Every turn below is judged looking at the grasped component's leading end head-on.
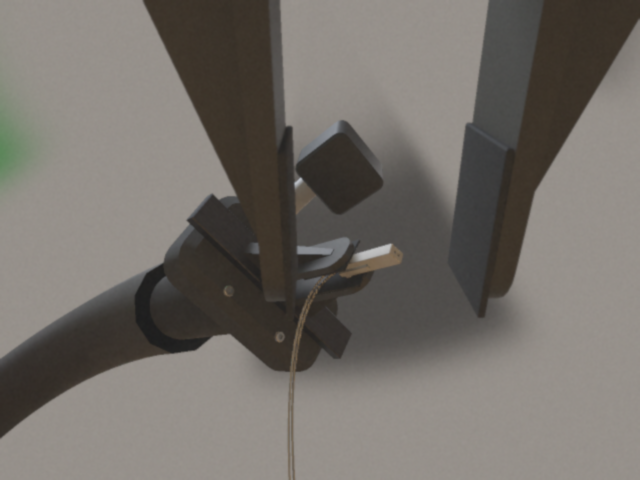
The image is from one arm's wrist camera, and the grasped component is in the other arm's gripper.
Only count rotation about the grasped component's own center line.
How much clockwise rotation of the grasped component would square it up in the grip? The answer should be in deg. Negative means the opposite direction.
10
